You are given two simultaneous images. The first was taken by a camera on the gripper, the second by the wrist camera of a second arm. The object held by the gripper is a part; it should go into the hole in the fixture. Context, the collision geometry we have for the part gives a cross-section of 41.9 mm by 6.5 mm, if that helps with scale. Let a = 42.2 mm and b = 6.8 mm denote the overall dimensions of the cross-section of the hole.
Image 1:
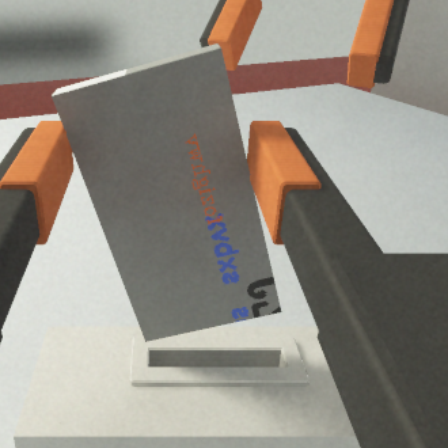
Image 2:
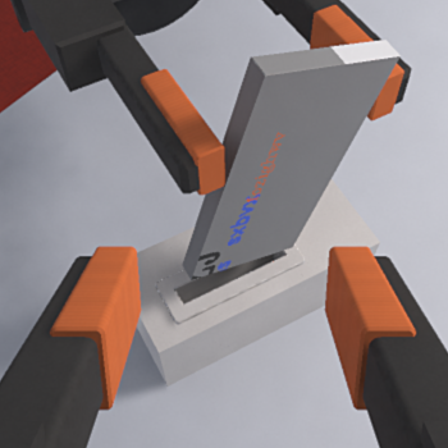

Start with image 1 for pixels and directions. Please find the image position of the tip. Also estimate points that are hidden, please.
[211, 320]
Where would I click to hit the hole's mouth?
[216, 357]
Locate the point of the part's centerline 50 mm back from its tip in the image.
[168, 177]
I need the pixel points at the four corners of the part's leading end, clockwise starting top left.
[146, 326], [276, 297], [281, 312], [145, 342]
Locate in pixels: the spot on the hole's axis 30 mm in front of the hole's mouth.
[221, 278]
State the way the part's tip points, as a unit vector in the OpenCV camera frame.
[0.27, 0.89, 0.36]
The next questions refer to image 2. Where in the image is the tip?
[239, 256]
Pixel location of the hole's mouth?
[231, 271]
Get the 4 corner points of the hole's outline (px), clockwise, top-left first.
[174, 288], [276, 240], [285, 254], [183, 303]
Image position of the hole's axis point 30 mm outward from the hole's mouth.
[232, 226]
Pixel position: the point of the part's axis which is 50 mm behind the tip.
[287, 149]
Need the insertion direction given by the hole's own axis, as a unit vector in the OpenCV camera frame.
[-0.02, 0.45, 0.89]
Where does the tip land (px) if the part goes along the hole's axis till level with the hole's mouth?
[238, 273]
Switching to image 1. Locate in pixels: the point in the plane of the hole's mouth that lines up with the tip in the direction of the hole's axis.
[209, 351]
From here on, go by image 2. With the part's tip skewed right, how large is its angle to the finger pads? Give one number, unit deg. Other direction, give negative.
-16
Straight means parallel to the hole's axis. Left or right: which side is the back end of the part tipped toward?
Right
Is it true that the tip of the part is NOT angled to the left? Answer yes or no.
no
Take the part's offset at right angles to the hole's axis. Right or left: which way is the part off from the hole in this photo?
It's off to the right.
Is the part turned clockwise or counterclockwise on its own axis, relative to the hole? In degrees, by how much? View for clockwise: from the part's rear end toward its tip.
0°
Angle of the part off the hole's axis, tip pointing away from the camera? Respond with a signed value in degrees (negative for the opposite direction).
-8
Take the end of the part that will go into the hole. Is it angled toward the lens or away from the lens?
Toward the lens
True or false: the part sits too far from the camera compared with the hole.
False
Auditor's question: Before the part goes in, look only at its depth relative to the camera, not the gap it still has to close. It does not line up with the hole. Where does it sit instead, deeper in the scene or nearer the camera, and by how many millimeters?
Nearer the camera, 1 mm
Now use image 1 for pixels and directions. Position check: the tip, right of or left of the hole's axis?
Left
